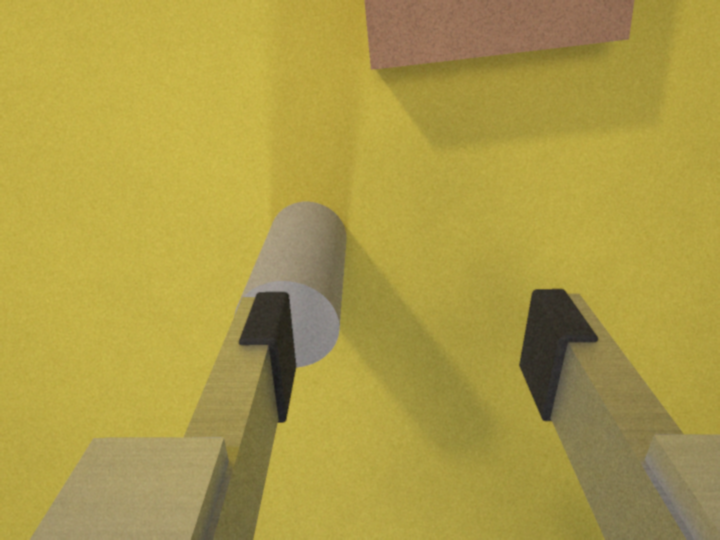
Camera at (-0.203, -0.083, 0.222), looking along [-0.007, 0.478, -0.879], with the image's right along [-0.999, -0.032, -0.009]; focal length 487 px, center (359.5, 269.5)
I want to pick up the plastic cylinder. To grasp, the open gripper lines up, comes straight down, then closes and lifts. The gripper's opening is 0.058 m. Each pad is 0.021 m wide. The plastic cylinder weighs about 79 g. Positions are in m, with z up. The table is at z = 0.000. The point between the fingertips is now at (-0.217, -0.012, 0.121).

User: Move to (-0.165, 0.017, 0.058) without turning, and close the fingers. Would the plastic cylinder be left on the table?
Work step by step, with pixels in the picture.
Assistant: Open fingertips: (185, 292) and (332, 290)
Their height above the table: 0.058 m
Way in: a finger hits the plastic cylinder at (330, 327).
Answer: Yes.

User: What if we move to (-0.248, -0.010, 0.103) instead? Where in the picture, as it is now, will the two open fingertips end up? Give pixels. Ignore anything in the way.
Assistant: (411, 302) and (615, 300)

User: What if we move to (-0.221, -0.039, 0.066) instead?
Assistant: (325, 164) and (504, 161)
